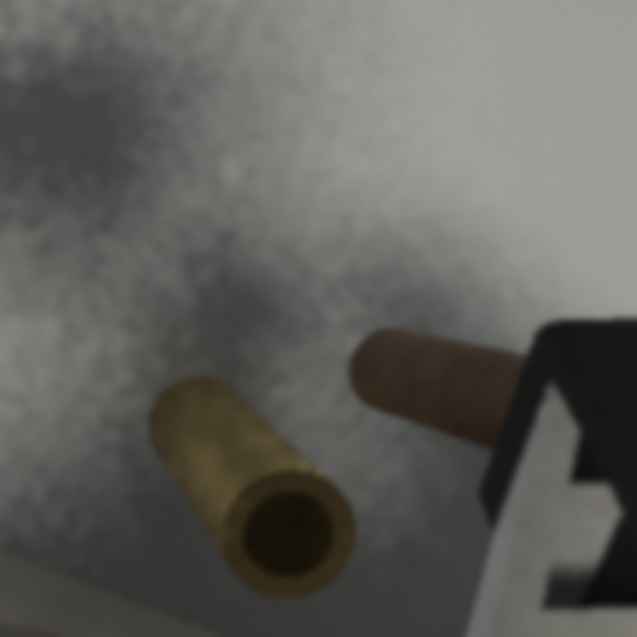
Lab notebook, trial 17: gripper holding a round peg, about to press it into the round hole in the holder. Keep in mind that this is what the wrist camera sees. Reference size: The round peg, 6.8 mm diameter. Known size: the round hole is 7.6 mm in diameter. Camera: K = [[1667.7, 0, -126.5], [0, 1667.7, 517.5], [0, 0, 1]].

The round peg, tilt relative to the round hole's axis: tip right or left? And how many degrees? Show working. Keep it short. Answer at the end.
Tip at (389, 369)
20 mm back along its center line: (499, 400)
If it were straight, that would be at (466, 413)
The difference has a component of 32.7 px right
At about 14.74 px/mm, that's 32.7 / 14.74 = 2.2 mm
Its back end leans asin(2.2 / 20) = 6° that way, so its tip points left
Final answer: Left, 6 degrees
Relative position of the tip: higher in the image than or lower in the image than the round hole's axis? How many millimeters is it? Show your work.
Tip at (389, 369), round hole at (288, 534)
Gap along the axis ≈ 2.9 mm
Pushed straight in, it lands at (380, 364)
Its miss has a component of 171.8 px toward the top of the picture
Scale that way ≈ 11.82 px/mm
Offset = 171.8 / 11.82 = 14.5 mm
Final answer: Higher, 14.5 mm
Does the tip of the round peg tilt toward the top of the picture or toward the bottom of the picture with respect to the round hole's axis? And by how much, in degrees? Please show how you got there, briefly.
Tip at (389, 369)
20 mm back along its center line: (499, 400)
If it were straight, that would be at (466, 413)
The difference has a component of 12.9 px toward the top of the picture
At about 14.43 px/mm, that's 12.9 / 14.43 = 0.9 mm
Its back end leans asin(0.9 / 20) = 3° that way, so its tip points toward the bottom of the picture
Final answer: Down, 3 degrees
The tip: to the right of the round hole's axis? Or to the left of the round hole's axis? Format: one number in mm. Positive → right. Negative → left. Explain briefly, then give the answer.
Tip at (389, 369), round hole at (288, 534)
Gap along the axis ≈ 2.9 mm
Pushed straight in, it lands at (380, 364)
Its miss has a component of 80.3 px right
Scale that way ≈ 12.14 px/mm
Offset = 80.3 / 12.14 = 6.6 mm
Final answer: +6.6
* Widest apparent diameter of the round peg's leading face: 87 px
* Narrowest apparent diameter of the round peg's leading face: 80 px
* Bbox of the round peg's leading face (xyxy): [348, 326, 430, 411]
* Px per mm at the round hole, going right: 12.0
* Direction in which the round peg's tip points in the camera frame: [-0.07, -0.19, 0.98]
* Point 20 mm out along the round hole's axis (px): (345, 602)
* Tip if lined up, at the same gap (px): (295, 543)
